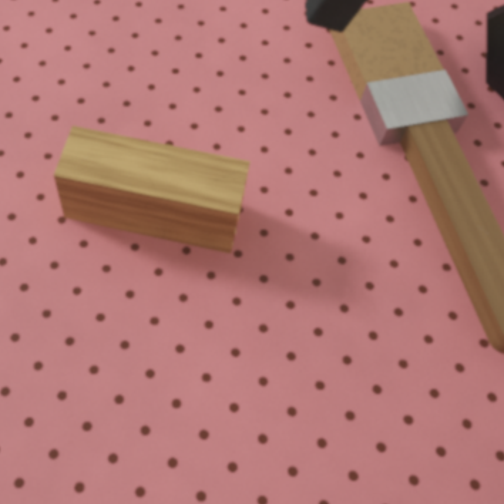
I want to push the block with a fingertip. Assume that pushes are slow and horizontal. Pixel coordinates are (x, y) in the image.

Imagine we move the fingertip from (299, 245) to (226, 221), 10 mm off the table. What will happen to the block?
It slides along with almost no turn.

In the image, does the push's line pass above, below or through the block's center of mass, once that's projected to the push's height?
Through it

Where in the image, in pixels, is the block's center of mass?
(153, 190)
